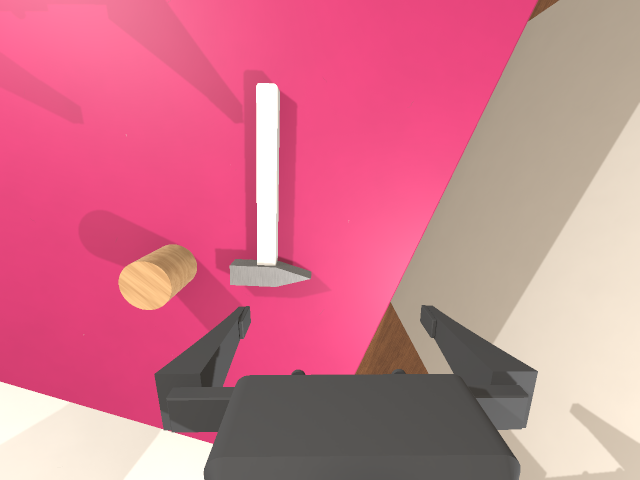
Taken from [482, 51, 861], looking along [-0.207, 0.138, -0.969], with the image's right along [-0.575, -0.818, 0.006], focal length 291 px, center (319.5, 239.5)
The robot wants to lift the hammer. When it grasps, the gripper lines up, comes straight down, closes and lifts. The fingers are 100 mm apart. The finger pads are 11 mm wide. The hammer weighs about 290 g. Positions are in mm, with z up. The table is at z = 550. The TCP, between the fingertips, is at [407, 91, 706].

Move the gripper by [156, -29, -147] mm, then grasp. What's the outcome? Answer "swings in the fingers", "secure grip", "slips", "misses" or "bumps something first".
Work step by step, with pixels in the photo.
Open fingertips: [206, 100] and [312, 100]
Their height above the table: 9 mm
Way in: clear.
The fingers overlap it by 7 mm from their tips.
Width at the pads: 19 mm
Once gripped, the pads press on it head-on.
Weight: about 290 g
Center of mass: [264, 262], 162 mm horizontally from the middle of where it's gripped
That's more twist than the pads can resist.
Answer: swings in the fingers

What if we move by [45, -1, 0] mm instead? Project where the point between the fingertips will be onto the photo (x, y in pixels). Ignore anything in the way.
[292, 252]

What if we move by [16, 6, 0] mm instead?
[311, 298]
